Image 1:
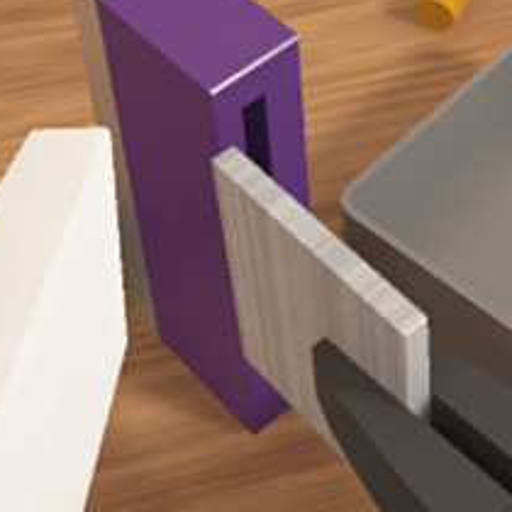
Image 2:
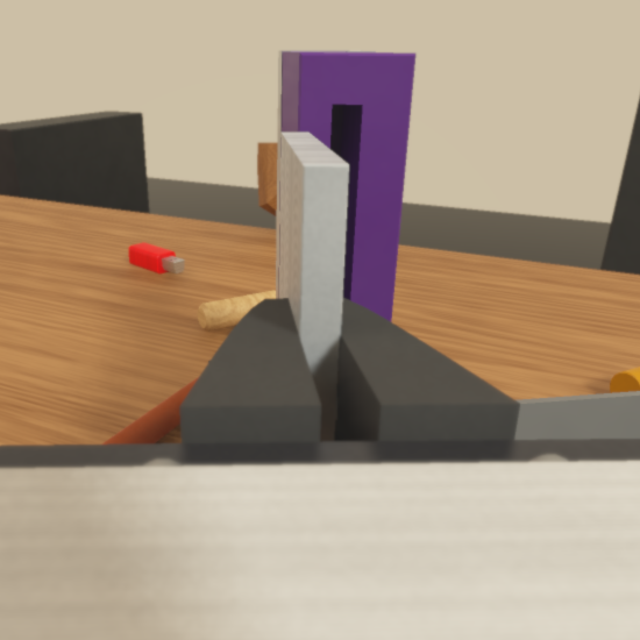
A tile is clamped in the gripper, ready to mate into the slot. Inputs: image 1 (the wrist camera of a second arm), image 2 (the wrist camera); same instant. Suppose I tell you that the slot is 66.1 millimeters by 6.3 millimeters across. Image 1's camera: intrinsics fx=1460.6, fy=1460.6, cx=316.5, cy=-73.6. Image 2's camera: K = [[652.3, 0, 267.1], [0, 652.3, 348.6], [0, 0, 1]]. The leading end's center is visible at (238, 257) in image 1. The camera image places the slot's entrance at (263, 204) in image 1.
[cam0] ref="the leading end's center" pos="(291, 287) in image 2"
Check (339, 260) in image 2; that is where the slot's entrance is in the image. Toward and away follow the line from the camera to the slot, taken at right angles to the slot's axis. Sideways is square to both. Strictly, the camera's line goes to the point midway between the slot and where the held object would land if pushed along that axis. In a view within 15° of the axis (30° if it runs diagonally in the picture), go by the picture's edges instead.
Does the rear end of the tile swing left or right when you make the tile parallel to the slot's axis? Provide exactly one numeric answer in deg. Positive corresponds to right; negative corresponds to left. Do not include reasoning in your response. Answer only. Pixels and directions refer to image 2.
1

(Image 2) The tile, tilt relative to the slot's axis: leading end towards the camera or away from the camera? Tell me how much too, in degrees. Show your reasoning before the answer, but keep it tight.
If it were straight, the tile would be seen about 20° from end-on
It's seen about 17° from end-on
Its rear end leans 20 - 17 = 3° towards the camera, so its leading end points away from the camera
Final answer: away, 3°
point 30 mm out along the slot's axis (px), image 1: (357, 286)
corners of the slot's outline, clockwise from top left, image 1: (241, 108), (265, 93), (283, 288), (262, 303)
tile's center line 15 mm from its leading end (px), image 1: (282, 298)
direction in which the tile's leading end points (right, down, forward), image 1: [-0.64, -0.44, 0.63]
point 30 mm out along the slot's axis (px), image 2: (365, 308)
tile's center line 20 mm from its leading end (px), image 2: (298, 317)
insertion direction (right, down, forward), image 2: [-0.06, -0.42, 0.91]
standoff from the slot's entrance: 4.1 mm
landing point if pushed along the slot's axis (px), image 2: (290, 281)
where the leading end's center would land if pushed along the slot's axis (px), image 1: (226, 246)
